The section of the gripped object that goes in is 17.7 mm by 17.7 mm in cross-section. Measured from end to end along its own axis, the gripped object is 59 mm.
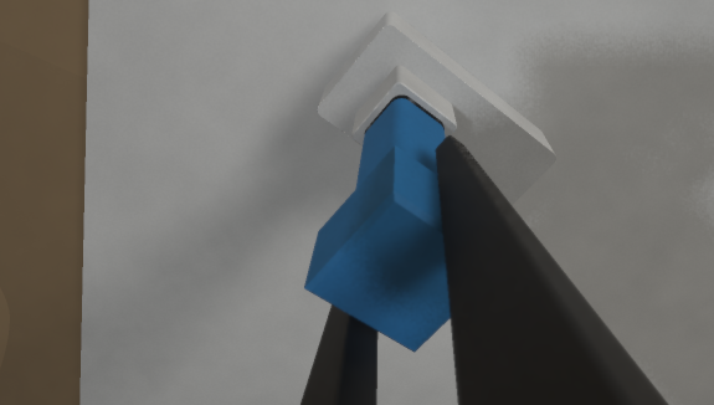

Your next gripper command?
It's lined up and straight, so guide it straight in.
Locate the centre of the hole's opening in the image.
(404, 132)
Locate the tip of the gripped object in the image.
(404, 134)
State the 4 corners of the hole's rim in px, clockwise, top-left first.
(399, 89), (449, 127), (409, 171), (359, 136)
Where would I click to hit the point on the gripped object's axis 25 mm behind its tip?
(404, 180)
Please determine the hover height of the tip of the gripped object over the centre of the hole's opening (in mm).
1.7
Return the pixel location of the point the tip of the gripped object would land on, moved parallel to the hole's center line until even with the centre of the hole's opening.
(404, 131)
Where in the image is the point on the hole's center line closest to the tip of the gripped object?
(404, 134)
